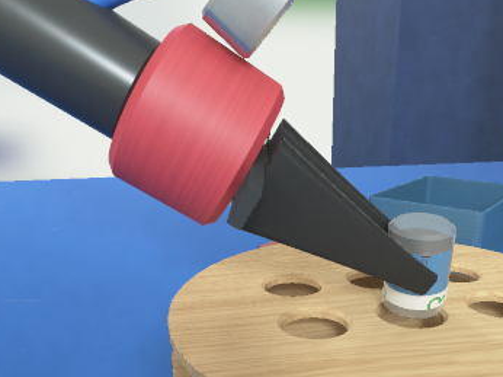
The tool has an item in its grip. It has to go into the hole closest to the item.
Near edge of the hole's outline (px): [409, 326]
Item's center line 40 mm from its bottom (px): [421, 236]
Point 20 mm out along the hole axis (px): [415, 277]
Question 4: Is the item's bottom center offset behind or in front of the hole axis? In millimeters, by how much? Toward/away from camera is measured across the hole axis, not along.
Behind, 3 mm
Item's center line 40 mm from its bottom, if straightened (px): [420, 233]
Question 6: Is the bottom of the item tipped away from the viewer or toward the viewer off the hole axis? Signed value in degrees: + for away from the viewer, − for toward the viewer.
7.6
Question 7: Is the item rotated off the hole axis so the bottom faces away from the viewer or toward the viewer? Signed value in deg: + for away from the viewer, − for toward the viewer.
7.6
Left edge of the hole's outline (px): [379, 309]
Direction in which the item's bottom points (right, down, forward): [0.01, 0.86, 0.51]
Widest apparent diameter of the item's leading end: 54 px
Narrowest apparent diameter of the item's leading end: 27 px
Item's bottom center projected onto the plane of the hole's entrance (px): [412, 310]
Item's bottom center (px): [412, 304]
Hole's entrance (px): [411, 312]
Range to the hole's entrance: 27.7 cm
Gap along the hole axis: 3 mm
